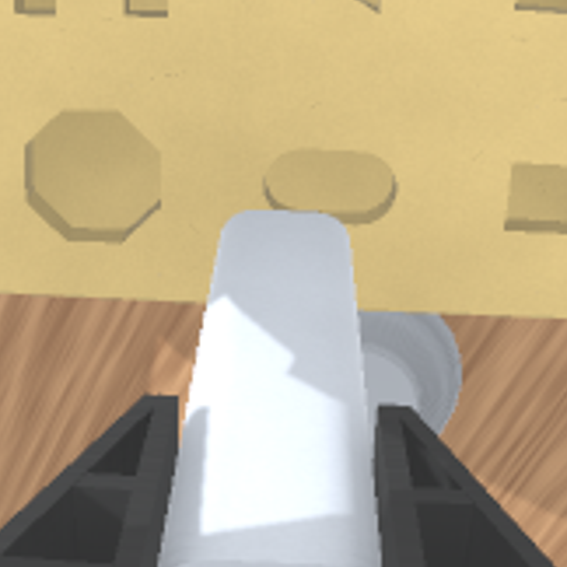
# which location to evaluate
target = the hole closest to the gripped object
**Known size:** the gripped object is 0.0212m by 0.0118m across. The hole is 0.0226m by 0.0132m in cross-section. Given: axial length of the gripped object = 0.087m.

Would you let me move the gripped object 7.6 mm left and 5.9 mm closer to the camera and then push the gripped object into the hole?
No. That move goes the wrong way. Move the gripped object 7.6 mm right and 5.9 mm closer to the camera. Then slide it straight in.
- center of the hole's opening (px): [330, 187]
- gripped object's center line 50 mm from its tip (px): [277, 404]
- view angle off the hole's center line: 19 degrees
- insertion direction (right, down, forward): [0.00, -0.41, 0.91]
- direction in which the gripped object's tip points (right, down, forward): [0.00, -0.41, 0.91]
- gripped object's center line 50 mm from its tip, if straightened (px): [278, 404]
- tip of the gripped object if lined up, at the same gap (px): [332, 210]
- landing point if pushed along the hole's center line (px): [286, 220]
